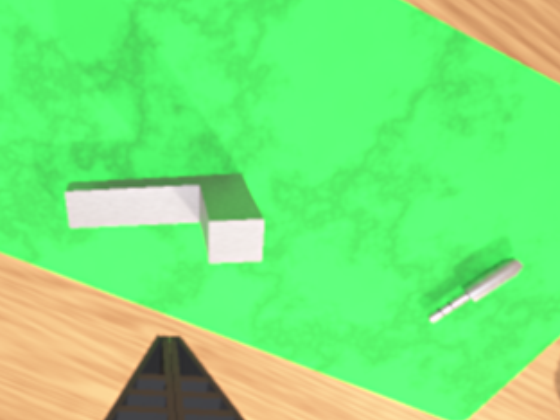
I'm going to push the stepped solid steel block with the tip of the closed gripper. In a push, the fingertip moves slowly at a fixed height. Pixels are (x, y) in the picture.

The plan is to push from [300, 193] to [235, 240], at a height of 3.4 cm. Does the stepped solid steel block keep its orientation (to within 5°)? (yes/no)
no
